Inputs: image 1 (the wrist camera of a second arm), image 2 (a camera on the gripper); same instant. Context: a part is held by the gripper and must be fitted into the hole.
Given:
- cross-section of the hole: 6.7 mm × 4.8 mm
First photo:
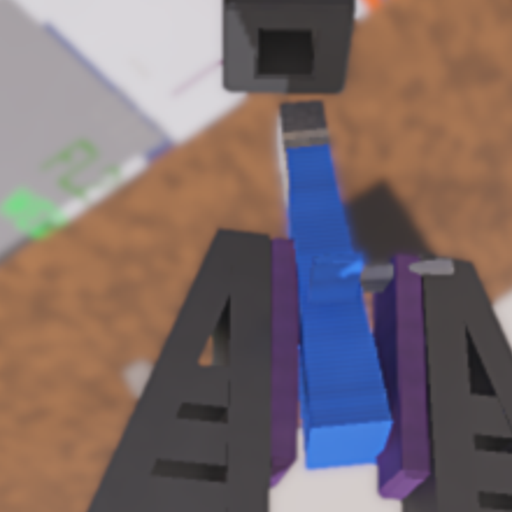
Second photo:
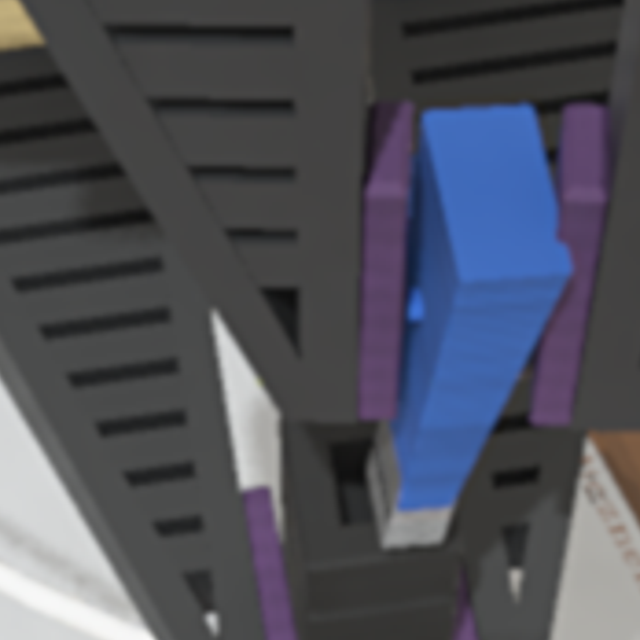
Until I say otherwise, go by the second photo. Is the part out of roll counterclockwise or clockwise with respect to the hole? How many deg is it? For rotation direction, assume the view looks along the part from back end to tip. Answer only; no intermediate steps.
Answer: 1° counterclockwise

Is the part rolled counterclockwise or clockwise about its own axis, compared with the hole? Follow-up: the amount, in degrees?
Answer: 1° counterclockwise

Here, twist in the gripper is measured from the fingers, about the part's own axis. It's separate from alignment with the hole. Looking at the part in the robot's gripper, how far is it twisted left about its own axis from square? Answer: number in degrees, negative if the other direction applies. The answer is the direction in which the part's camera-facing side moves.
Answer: -13

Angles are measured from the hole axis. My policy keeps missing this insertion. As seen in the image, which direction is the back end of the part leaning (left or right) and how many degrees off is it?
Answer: Right, 7 degrees

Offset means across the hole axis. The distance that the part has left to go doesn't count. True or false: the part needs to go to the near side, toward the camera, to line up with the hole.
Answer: False

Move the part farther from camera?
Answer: Yes

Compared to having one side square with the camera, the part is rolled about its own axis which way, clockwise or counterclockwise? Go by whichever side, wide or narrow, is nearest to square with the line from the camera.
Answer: counterclockwise

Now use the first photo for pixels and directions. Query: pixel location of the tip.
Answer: (299, 117)

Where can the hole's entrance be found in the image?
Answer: (286, 54)

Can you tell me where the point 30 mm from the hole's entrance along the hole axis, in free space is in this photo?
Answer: (283, 386)

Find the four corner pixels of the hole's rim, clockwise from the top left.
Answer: (258, 30), (316, 31), (312, 77), (257, 76)

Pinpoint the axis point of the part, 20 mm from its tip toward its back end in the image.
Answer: (329, 329)

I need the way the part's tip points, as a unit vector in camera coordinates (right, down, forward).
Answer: [-0.09, -0.91, 0.40]

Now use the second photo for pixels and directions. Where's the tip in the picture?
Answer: (403, 508)

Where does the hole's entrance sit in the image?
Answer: (369, 476)

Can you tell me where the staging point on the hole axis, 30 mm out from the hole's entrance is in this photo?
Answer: (383, 165)

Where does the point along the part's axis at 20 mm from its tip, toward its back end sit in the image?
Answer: (460, 313)

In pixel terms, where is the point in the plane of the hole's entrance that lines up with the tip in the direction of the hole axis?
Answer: (401, 534)

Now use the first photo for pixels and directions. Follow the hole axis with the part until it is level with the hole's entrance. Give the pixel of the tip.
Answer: (299, 87)
